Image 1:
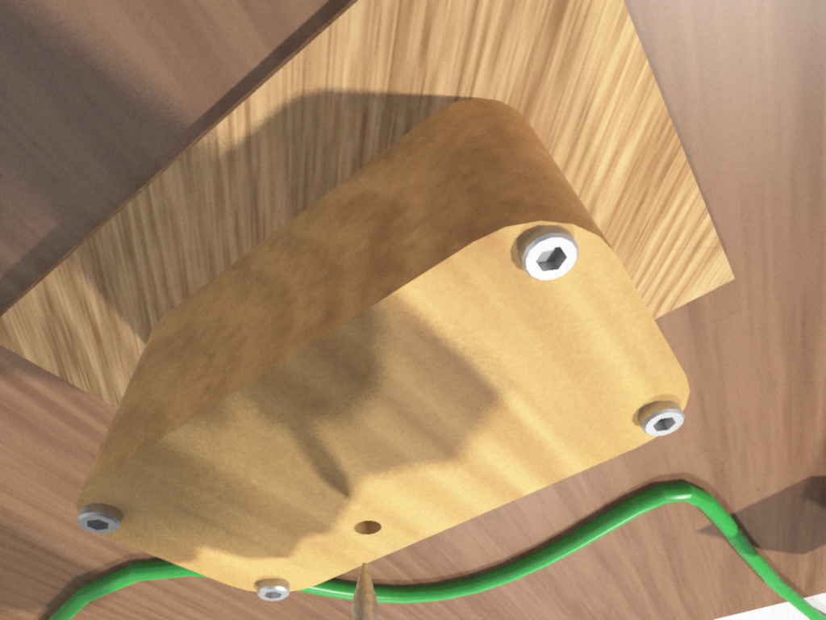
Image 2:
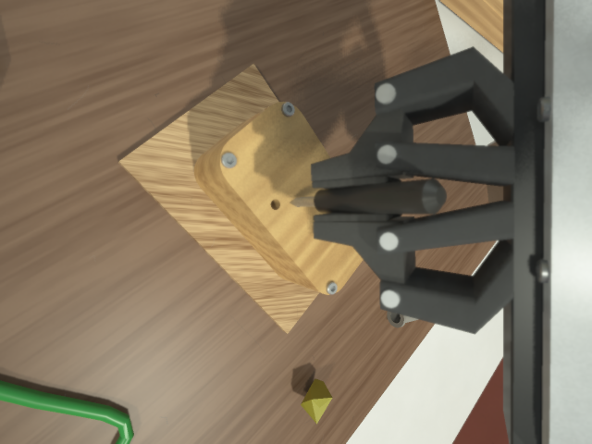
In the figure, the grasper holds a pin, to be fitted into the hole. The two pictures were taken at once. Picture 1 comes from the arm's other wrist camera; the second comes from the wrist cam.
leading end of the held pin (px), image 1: [364, 563]
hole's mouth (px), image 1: [367, 527]
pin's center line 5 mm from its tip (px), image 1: [364, 598]
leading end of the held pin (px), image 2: [289, 202]
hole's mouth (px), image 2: [275, 204]
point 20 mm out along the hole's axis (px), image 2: [302, 203]
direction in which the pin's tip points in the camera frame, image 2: [-0.54, -0.03, 0.84]
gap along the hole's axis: 7.0 mm
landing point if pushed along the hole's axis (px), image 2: [281, 202]
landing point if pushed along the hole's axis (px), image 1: [364, 519]
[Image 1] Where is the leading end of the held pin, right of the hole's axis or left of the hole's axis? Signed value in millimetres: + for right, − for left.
-0.6
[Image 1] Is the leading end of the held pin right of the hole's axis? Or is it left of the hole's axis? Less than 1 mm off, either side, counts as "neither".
neither
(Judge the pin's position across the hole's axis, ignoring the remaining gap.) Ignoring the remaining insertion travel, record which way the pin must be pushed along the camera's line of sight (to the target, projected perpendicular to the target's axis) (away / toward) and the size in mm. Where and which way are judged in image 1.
Away, 2.7 mm
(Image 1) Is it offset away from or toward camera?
Toward
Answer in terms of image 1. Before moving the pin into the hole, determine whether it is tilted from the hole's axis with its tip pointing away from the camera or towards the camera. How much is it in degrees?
0 degrees
